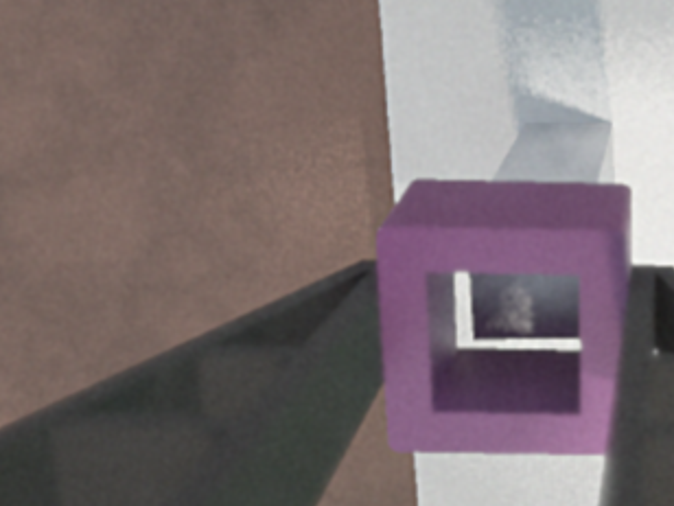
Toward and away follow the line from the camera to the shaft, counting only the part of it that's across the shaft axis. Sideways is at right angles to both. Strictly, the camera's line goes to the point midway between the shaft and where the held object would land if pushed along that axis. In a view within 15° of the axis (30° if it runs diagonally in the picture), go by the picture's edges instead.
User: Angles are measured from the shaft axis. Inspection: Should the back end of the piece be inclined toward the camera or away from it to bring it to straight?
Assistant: The back end should be inclined 3° toward the camera.

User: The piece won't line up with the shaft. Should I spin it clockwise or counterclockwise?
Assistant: Spin it 2° counterclockwise.

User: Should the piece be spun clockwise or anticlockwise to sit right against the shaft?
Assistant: anticlockwise
